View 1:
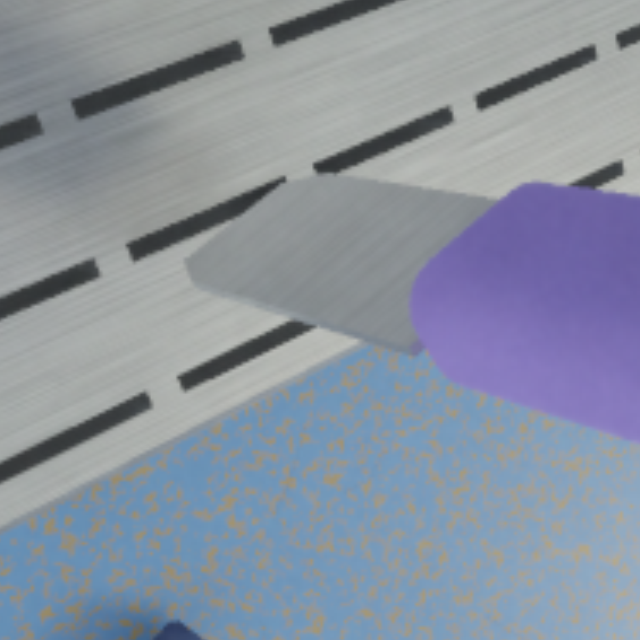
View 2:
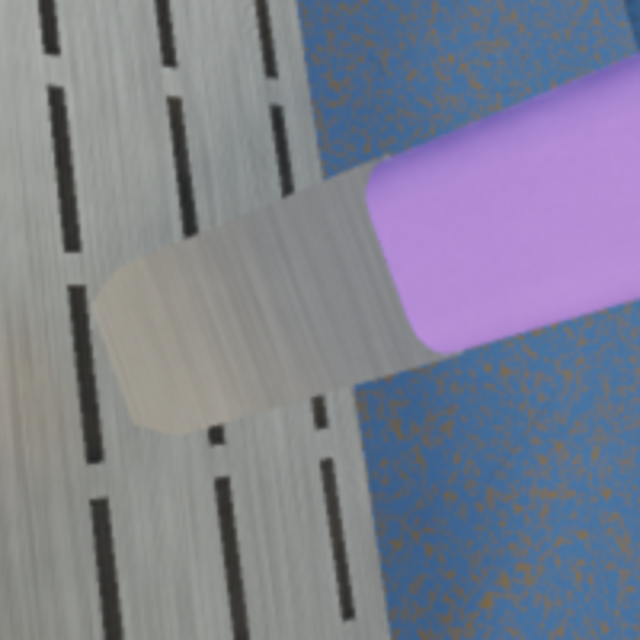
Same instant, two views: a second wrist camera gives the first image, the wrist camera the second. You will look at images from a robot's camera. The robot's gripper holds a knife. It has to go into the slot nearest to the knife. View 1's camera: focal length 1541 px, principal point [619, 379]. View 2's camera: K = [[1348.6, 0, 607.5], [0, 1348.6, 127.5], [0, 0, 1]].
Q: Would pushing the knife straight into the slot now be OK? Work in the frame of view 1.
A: No. Turn the knife 14 degrees clockwise, as seen from its back end. Then push it straight in.
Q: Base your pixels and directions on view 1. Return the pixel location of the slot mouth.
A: [211, 217]
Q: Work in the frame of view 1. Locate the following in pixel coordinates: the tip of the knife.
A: [235, 223]
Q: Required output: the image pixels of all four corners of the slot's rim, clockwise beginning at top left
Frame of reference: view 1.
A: [125, 243], [284, 175], [290, 193], [132, 262]
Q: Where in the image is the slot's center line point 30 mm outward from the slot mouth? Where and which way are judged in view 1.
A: [329, 245]
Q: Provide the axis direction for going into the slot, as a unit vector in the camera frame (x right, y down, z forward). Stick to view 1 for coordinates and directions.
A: [-0.65, -0.18, 0.74]
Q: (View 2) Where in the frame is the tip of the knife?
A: [114, 363]
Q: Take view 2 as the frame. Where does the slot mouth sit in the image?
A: [85, 372]
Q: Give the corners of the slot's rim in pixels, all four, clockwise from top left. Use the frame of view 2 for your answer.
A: [67, 285], [85, 284], [104, 462], [86, 465]
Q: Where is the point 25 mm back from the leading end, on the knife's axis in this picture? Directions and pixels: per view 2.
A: [234, 321]
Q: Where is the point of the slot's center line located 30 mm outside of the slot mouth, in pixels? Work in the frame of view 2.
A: [222, 328]
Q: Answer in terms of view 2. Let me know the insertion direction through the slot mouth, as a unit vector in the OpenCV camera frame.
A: [-0.77, 0.28, 0.58]
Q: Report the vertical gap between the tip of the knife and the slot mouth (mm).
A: 6.7
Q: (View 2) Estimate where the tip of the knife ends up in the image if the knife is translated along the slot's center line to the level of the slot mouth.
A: [86, 373]
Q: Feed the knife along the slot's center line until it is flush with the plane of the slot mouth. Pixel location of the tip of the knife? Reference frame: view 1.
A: [211, 217]
